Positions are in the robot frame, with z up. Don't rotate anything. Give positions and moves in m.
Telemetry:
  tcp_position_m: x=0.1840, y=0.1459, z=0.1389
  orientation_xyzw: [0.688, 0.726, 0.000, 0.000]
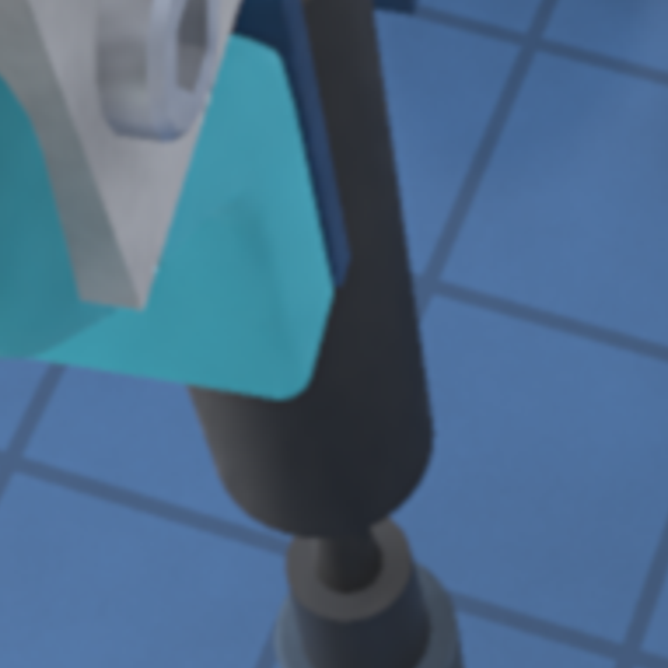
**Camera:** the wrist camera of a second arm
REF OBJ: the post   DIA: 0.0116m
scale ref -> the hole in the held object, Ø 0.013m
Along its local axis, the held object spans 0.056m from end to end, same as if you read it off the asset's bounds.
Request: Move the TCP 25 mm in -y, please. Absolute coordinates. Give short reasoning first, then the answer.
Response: Now at x=0.1840, y=0.1459, z=0.1389
Move by x=0.0000, y=-0.0250, z=0.0000
x: 0.1840 + 0.0000 = 0.1840
y: 0.1459 - 0.0250 = 0.1209
z: 0.1389 + 0.0000 = 0.1389
=> x=0.1840, y=0.1209, z=0.1389
